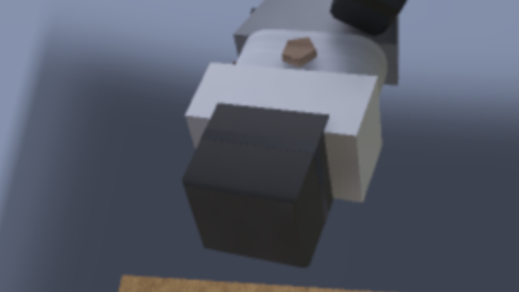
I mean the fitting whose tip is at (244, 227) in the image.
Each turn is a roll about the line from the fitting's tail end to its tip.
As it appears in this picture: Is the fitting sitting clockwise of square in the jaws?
no
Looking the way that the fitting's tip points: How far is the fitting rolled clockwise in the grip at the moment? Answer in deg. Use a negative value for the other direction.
30.3
